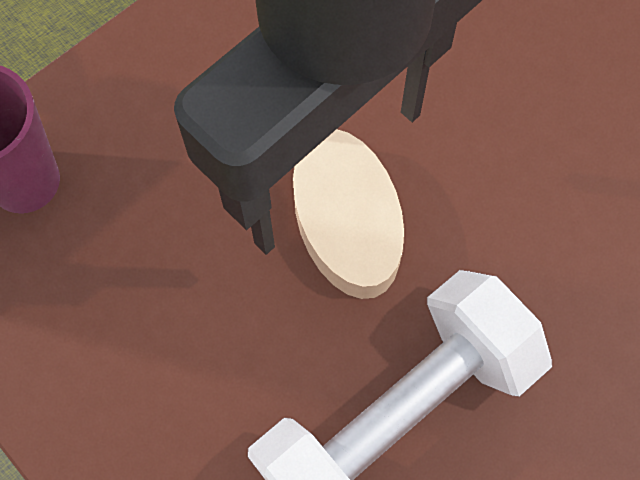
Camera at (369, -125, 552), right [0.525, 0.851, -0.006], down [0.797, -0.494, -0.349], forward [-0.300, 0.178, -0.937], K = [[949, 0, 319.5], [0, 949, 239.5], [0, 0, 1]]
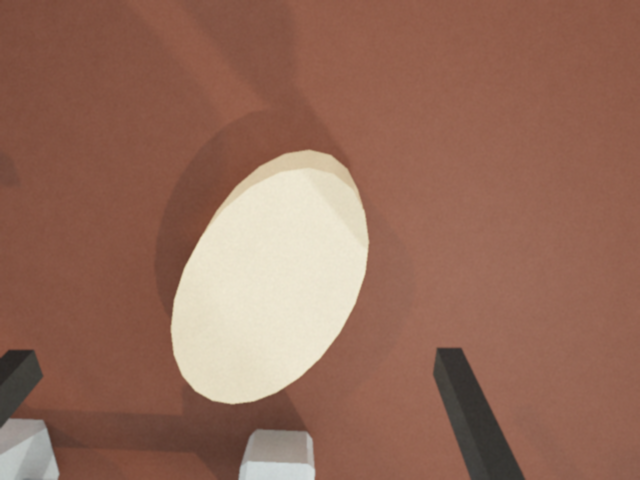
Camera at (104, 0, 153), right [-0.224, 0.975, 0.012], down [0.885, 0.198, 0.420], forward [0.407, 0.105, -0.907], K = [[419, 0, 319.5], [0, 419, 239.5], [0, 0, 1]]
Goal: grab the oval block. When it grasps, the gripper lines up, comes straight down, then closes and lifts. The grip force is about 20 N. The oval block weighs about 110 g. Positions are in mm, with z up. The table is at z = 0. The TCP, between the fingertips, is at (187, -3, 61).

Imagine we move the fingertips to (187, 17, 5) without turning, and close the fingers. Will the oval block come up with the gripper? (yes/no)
yes

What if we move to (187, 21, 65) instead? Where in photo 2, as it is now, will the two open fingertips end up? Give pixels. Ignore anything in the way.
(126, 384) and (520, 382)

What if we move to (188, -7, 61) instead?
(26, 362) and (420, 360)

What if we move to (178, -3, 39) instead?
(81, 290) and (425, 289)
